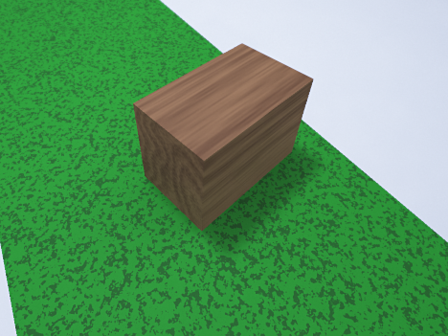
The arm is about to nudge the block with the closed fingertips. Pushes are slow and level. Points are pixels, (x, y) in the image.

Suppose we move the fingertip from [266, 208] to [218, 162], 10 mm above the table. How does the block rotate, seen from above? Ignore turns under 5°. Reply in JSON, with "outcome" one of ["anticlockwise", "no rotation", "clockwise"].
{"outcome": "clockwise"}
